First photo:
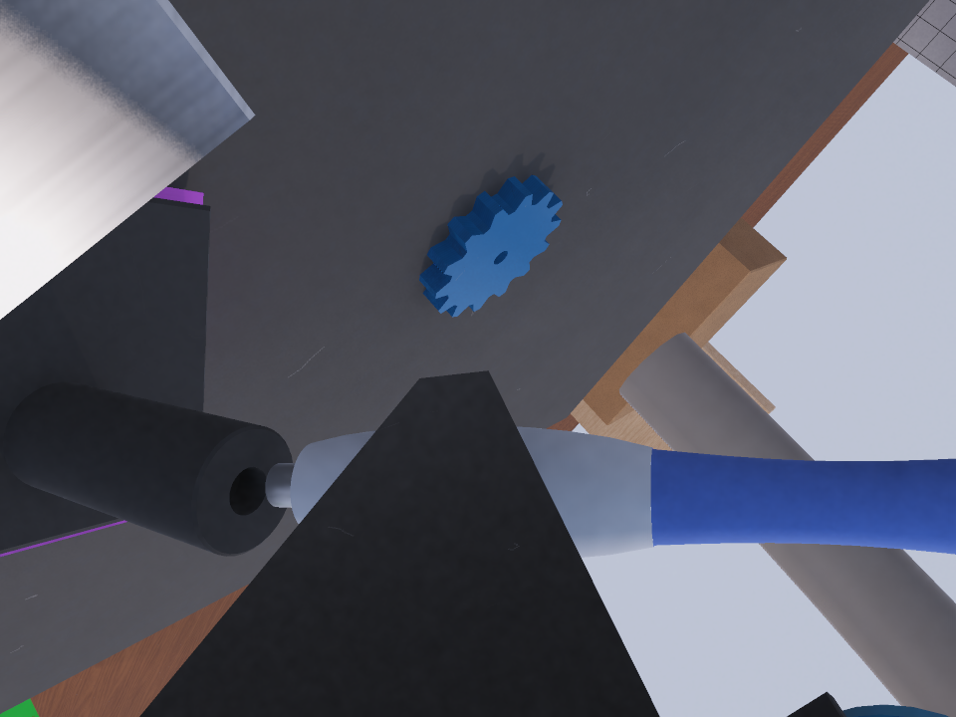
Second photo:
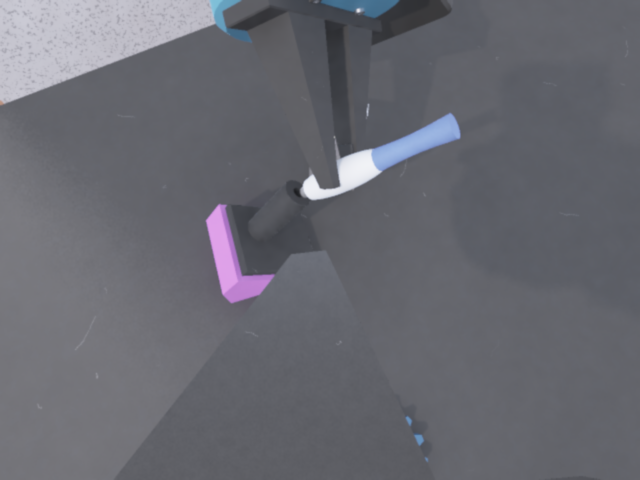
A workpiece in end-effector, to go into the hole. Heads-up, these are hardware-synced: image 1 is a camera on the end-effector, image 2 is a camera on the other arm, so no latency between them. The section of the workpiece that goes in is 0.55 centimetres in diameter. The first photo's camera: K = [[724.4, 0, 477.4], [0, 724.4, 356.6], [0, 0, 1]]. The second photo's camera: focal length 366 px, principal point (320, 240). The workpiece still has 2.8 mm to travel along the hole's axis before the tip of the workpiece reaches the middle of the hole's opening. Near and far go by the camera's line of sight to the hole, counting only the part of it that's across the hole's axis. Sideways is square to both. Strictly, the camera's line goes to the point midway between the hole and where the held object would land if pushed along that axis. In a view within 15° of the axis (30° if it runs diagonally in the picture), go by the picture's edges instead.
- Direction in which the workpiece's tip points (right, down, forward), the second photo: [-0.74, 0.24, 0.62]
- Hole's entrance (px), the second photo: (298, 192)
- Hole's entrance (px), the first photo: (248, 491)

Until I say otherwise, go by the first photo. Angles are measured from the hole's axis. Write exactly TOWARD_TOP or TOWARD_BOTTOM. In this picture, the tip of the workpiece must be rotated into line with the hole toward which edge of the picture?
TOWARD_TOP

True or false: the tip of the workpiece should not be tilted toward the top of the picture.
False
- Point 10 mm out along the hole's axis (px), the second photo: (309, 181)
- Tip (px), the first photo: (276, 484)
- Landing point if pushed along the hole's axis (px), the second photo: (300, 195)
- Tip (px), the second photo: (303, 192)
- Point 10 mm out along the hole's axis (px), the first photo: (307, 508)
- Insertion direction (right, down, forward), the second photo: [-0.60, 0.47, 0.64]

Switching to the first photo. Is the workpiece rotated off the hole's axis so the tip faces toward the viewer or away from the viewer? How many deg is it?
Toward, 10°

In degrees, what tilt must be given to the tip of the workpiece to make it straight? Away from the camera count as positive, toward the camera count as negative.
+10°
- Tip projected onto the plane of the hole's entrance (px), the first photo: (260, 480)

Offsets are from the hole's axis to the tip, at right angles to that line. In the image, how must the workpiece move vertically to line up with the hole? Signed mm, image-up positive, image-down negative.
-1.7 mm

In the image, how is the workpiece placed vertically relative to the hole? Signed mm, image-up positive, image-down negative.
+1.7 mm
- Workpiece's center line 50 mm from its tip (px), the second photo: (384, 157)

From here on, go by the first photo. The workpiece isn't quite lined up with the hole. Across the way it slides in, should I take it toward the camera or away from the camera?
toward

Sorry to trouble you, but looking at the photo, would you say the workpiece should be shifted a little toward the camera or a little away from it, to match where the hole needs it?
toward
